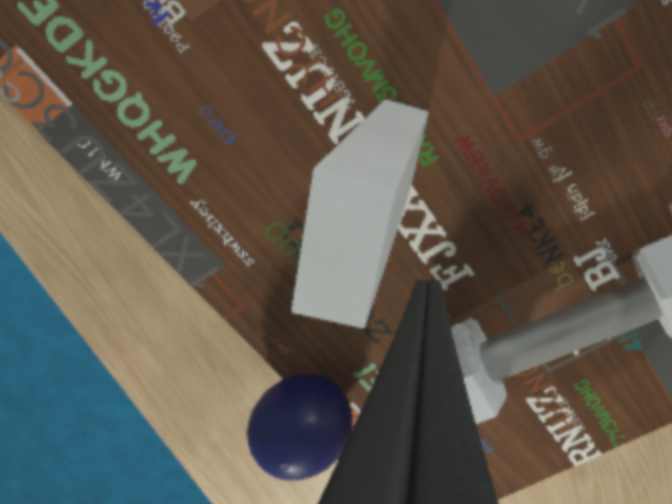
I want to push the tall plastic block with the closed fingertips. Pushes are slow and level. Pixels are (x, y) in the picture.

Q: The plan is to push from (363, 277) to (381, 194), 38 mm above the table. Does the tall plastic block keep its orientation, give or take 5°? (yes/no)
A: yes
